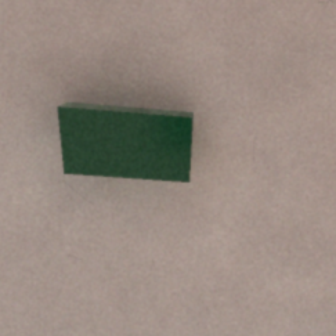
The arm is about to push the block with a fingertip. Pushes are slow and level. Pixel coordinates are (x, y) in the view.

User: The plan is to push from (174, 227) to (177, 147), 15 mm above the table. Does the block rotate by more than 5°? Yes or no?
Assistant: Yes
